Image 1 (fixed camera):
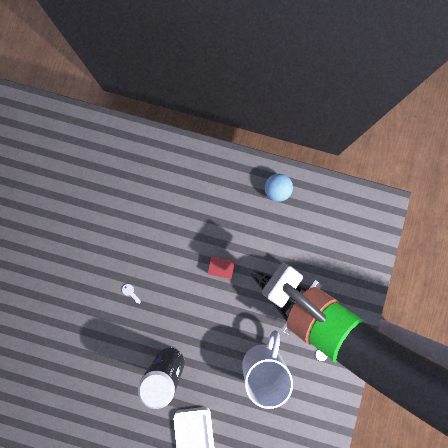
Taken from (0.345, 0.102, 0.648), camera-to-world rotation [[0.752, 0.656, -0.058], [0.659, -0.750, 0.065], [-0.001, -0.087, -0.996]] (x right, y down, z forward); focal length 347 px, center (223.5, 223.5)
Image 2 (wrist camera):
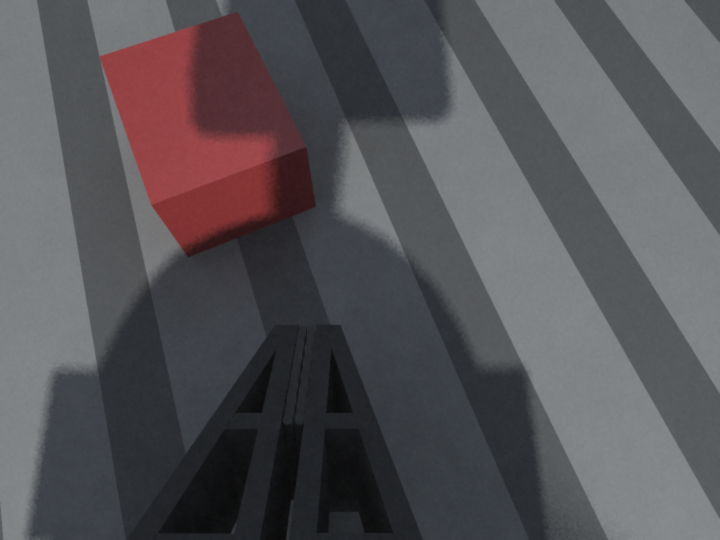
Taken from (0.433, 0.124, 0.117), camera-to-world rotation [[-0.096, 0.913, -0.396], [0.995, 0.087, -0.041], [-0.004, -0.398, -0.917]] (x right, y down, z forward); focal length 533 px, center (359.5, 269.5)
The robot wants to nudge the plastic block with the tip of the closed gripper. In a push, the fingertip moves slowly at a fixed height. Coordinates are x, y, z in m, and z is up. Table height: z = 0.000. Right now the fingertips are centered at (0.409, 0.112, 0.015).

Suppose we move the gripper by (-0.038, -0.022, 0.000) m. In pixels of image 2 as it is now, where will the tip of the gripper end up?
(234, 185)

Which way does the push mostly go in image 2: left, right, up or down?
up

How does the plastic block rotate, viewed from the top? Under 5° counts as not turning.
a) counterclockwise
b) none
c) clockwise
b

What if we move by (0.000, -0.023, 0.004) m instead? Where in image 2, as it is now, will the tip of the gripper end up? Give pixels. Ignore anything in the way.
(186, 344)
